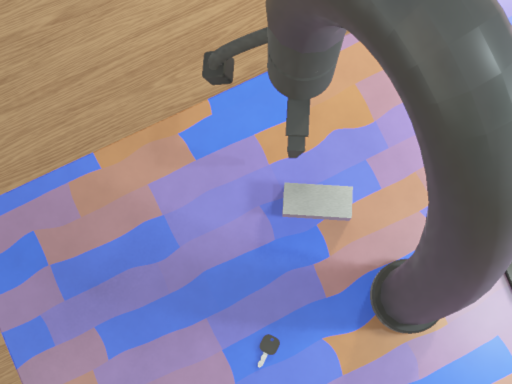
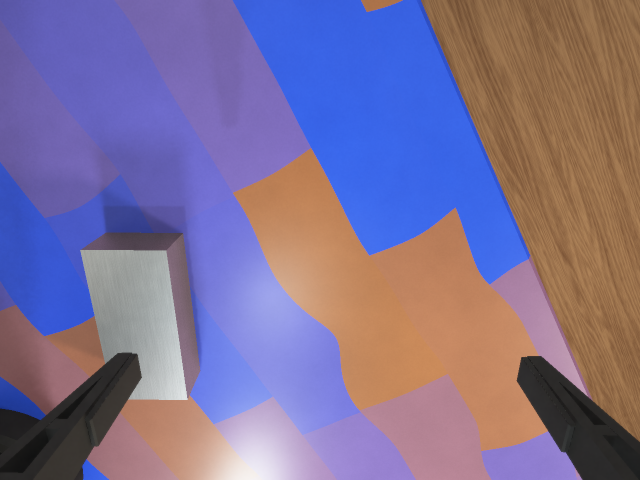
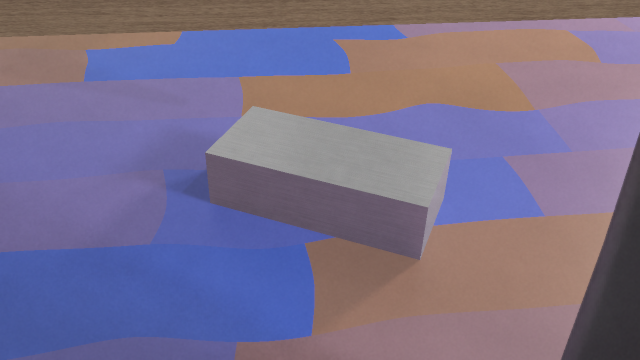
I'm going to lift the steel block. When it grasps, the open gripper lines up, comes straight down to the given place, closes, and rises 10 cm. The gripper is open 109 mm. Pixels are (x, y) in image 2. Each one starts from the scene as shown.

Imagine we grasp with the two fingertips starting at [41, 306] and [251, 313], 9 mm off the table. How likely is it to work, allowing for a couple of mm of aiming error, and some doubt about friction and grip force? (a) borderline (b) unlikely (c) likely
c

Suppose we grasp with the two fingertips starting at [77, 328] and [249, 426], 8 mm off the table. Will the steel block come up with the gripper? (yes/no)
no

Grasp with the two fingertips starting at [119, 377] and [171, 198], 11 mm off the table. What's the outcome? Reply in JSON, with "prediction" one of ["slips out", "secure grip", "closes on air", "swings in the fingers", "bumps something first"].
{"prediction": "bumps something first"}

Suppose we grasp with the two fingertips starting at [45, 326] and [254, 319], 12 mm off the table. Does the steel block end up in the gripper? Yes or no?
Yes

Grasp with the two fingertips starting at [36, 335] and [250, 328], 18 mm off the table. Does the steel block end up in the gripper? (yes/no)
yes

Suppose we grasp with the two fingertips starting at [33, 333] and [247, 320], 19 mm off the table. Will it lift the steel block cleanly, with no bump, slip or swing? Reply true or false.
true

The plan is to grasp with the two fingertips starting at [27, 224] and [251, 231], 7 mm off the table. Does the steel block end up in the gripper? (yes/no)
no

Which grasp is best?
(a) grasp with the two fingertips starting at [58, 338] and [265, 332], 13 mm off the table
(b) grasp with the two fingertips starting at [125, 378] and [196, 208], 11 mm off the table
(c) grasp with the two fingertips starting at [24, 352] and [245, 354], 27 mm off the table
(a)

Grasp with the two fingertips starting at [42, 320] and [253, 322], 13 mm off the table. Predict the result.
It's held firmly, and lifts cleanly.
